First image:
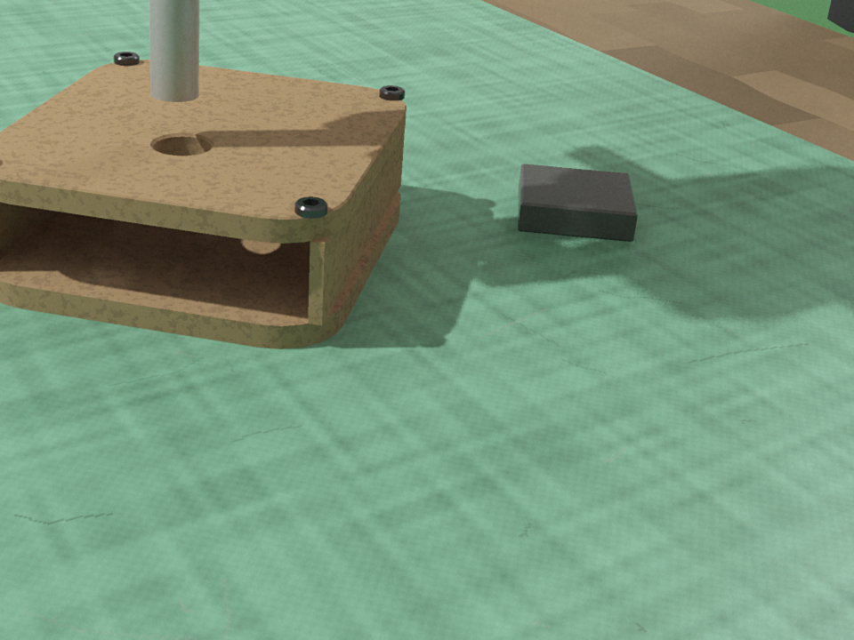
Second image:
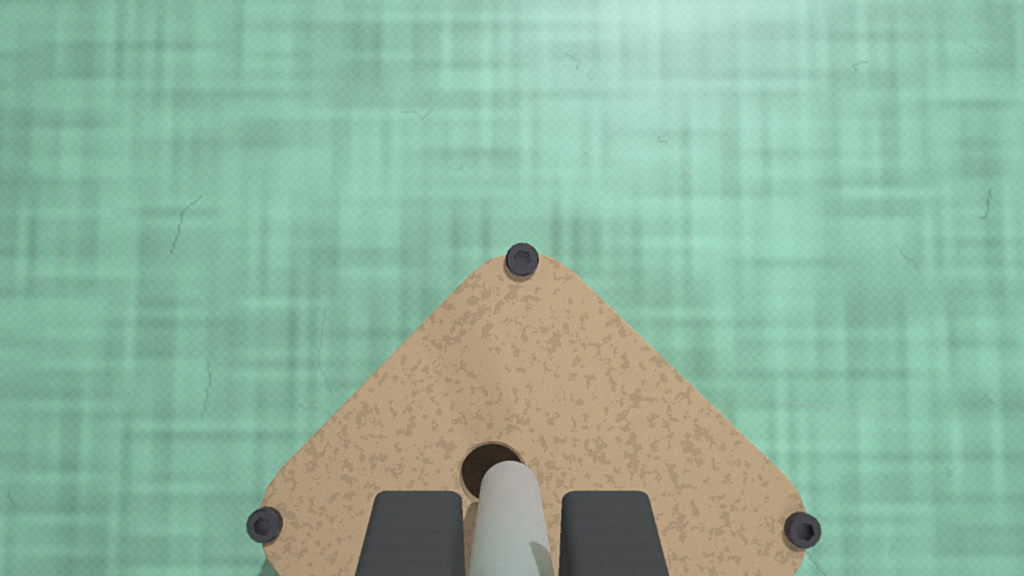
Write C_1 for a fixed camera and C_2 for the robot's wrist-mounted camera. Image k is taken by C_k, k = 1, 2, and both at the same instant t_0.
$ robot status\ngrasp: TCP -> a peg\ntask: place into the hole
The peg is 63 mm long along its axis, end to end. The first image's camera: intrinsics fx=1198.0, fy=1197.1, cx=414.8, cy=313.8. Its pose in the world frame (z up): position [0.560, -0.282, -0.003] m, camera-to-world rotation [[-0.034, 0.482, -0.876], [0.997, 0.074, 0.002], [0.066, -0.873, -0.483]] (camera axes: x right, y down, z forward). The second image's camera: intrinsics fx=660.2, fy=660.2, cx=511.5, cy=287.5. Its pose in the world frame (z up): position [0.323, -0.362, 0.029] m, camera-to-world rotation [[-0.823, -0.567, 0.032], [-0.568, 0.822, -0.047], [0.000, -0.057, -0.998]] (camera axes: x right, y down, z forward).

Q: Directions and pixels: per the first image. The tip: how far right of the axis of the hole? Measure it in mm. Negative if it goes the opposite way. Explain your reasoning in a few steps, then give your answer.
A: Tip at (174, 94), hole at (182, 144)
Gap along the axis ≈ 10.4 mm
Pushed straight in, it lands at (176, 138)
Its miss has a component of 6.0 px left
Scale that way ≈ 4.56 px/mm
Offset = 6.0 / 4.56 = 1.3 mm
Final answer: -1.3
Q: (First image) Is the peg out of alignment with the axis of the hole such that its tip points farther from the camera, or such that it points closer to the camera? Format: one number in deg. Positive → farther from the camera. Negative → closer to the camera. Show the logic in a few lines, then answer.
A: If it were straight, the peg would be seen about 71° from end-on
It's seen about 72° from end-on
Its rear end leans 72 - 71 = 1° farther from the camera, so its tip points closer to the camera
Final answer: -1
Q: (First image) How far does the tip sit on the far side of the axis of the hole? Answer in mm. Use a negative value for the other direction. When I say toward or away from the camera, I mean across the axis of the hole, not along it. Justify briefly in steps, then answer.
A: The first image: tip at (174, 94), hole at (182, 144)
The second image: tip at (509, 490), hole at (492, 477)
Let g be the gap along the axis, d the offset away from the first image's camera, and s the offset to the right in the first image
s ≈ -1.3 mm
In the first image it looks 10.8 mm out along the axis: 0.93 g + 0.36 d = 10.8
In the second image it looks 3.5 mm across the axis (right is positive): 0.97 d - 0.25 s = 3.5
Solving: g = 10.3 mm, d = 3.3 mm
Final answer: 3.3
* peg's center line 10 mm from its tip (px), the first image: (174, 49)
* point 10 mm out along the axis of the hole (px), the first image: (181, 101)
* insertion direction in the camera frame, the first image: [-0.07, 0.87, 0.48]
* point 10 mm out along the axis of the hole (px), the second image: (490, 489)
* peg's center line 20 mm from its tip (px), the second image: (510, 528)
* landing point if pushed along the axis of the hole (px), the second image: (509, 477)
